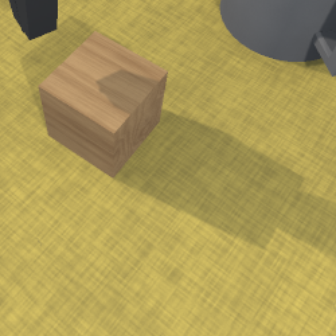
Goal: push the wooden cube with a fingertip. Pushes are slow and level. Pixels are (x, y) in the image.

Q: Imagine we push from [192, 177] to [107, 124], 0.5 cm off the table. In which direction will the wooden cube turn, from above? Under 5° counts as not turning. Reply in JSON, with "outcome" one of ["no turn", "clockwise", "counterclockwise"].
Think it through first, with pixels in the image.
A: In the image, it goes mostly left.
The center of mass is at [104, 105]. Projected to the push's height, it's at [104, 123].
The push's line passes through the center of mass.
Pushing left, through the center of mass, slides it with almost no turn.
Answer: {"outcome": "no turn"}
